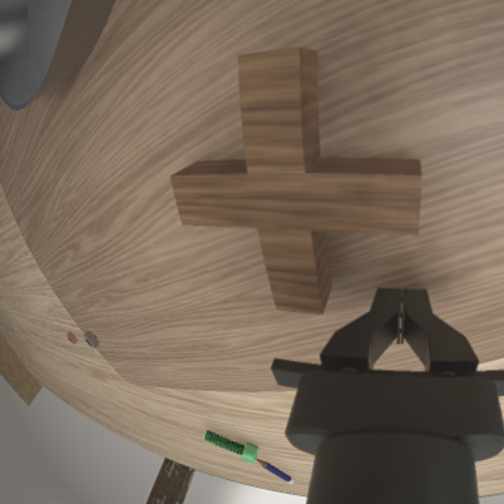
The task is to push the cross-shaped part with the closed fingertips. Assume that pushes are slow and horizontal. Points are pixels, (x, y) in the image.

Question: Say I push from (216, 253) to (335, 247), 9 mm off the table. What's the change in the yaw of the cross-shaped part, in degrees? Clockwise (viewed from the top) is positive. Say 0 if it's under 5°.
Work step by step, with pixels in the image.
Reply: In the image, it goes mostly right.
The center of mass is at (288, 192).
The push's line passes below the center of mass.
Pushing right, below the center of mass, turns it counterclockwise.
Answer: -34
